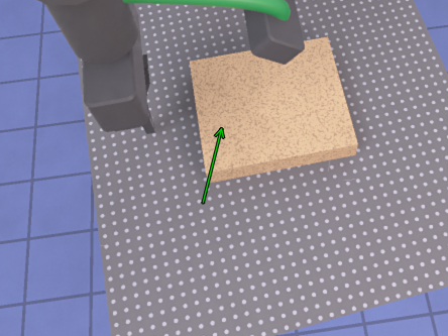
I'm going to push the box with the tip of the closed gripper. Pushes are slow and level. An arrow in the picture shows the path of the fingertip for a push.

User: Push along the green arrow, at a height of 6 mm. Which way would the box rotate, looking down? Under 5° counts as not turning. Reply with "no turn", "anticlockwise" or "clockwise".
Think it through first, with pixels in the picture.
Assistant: The push goes from [203, 202] to [221, 128].
In the picture, it goes mostly up.
The center of mass is at [270, 107].
The push's line passes left of the center of mass.
Pushing up, left of the center of mass, turns it clockwise.
Answer: clockwise
